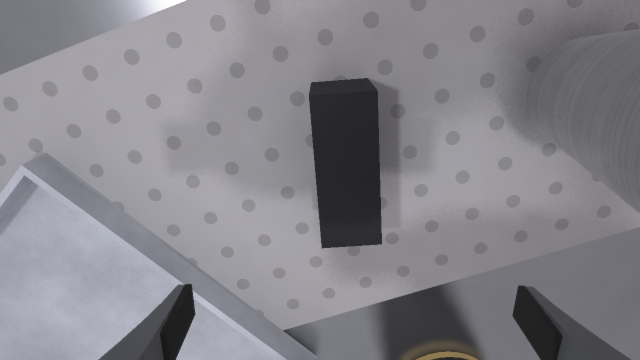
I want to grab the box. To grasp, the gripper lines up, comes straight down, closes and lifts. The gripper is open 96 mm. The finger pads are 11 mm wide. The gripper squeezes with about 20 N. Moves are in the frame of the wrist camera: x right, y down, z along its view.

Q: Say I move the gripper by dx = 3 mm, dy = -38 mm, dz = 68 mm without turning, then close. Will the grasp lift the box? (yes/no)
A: no
